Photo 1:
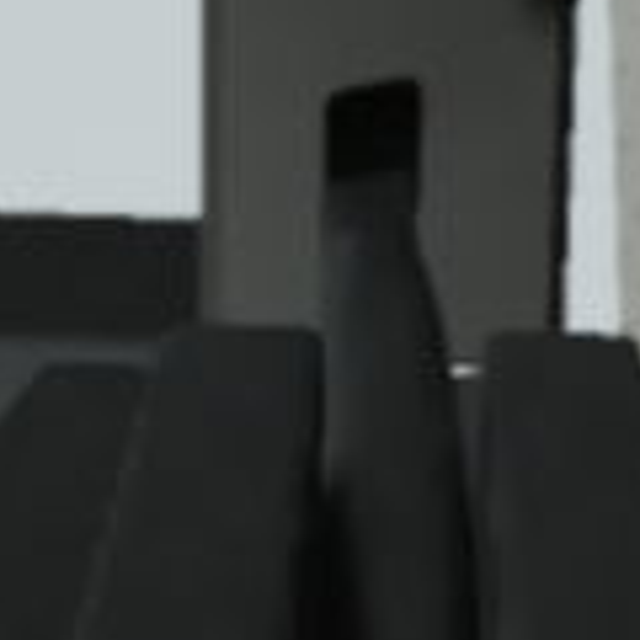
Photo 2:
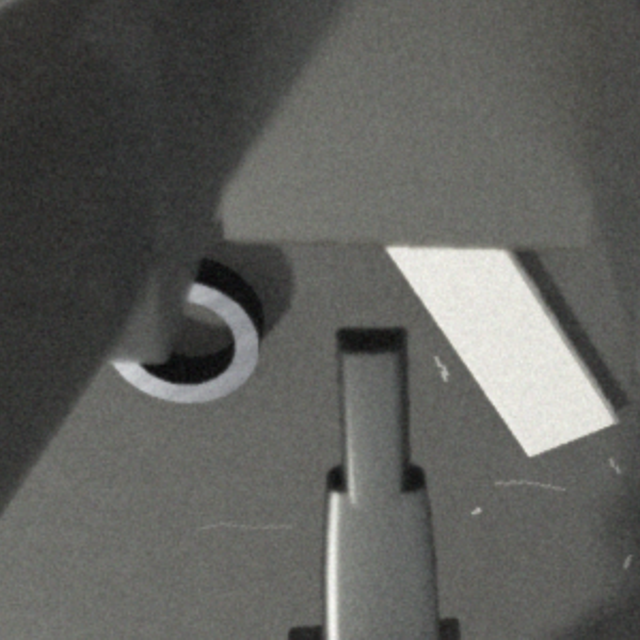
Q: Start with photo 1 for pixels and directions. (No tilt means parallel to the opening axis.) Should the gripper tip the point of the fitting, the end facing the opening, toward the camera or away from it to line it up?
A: Toward the camera
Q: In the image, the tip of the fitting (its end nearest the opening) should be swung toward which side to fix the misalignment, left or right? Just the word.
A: right
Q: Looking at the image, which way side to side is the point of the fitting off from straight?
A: Left
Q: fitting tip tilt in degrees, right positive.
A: -2
